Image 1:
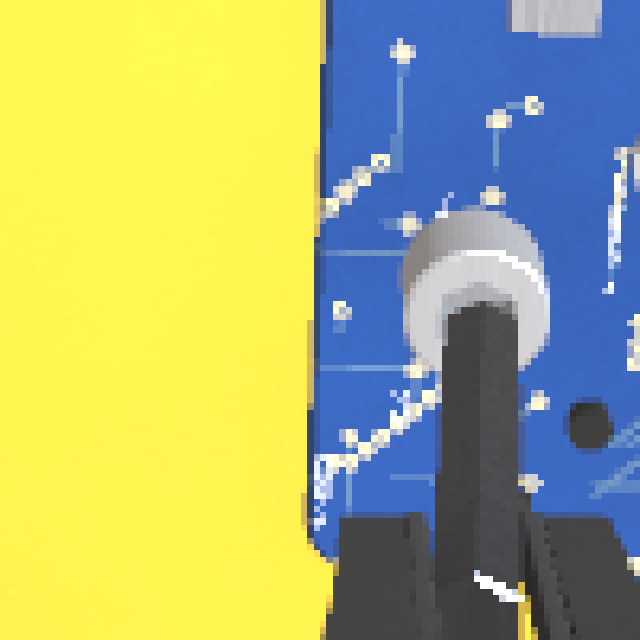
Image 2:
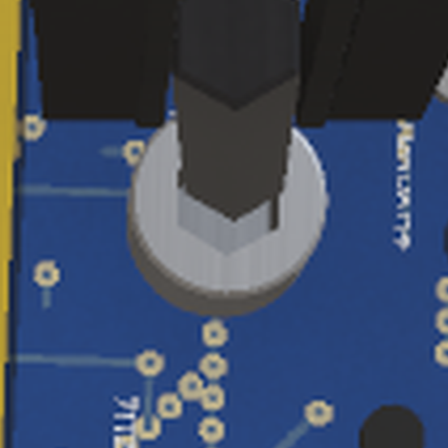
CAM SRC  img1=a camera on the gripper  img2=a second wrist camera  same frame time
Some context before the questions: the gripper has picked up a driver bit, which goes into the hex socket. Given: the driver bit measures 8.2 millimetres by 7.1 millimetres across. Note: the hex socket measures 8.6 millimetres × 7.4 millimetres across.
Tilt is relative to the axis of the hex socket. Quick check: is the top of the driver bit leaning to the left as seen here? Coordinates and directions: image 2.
Yes.

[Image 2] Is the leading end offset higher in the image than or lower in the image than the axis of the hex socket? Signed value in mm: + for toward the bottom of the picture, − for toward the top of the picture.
-1.2

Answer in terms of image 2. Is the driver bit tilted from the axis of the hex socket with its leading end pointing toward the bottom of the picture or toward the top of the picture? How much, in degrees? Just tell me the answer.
up, 2.5°

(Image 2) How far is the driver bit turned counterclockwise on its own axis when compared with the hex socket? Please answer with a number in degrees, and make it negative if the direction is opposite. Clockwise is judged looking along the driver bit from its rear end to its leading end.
2.2

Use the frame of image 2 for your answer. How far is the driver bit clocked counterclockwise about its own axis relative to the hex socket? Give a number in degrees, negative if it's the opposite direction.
2.2
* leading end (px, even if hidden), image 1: (481, 334)
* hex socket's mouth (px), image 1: (477, 319)
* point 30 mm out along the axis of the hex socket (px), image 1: (495, 467)
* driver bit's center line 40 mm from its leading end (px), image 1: (476, 569)
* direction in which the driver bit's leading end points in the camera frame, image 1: [0.07, -0.51, 0.86]
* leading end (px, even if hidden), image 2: (233, 165)
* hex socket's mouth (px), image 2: (228, 197)
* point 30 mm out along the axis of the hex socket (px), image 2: (257, 110)
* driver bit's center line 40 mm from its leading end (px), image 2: (235, 59)
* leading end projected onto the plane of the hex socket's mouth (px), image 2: (228, 181)
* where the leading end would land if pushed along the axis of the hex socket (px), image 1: (478, 308)
